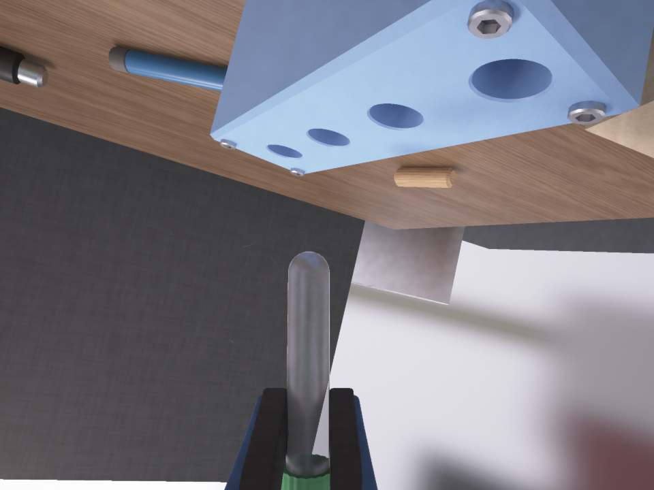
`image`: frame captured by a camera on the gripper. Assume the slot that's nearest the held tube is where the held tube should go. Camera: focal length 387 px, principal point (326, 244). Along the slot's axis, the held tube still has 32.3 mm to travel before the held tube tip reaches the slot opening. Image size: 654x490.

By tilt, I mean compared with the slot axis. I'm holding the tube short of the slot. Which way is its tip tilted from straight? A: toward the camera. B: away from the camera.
B
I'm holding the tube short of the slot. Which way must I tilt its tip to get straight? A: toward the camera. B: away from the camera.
A
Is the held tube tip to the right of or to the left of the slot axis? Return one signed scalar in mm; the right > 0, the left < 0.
+2.0
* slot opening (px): (328, 138)
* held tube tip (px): (308, 251)
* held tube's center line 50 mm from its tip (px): (308, 443)
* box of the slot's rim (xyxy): [307, 129, 349, 147]
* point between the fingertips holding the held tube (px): (308, 412)
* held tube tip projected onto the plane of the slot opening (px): (335, 140)
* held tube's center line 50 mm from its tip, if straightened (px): (264, 436)
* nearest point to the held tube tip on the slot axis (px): (301, 250)
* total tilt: 13°
